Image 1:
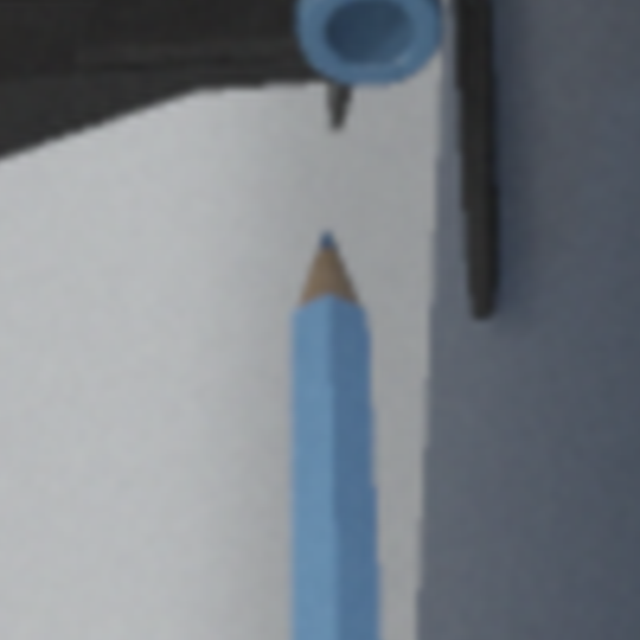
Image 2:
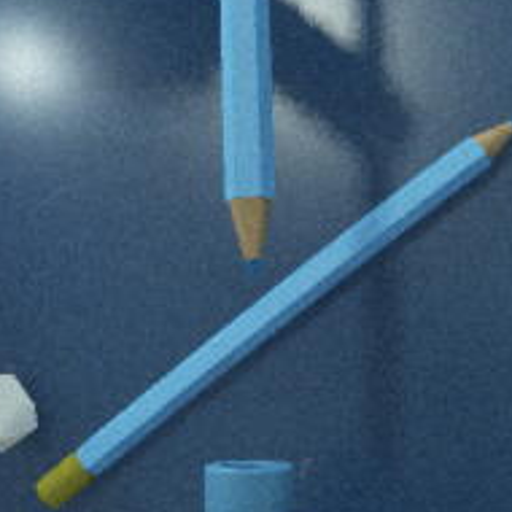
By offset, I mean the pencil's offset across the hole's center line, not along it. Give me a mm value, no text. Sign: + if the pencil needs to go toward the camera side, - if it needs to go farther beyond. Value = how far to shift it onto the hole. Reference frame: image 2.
-4.1
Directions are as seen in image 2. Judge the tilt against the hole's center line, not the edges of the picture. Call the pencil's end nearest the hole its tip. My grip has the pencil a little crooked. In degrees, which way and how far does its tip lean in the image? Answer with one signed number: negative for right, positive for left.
-2°
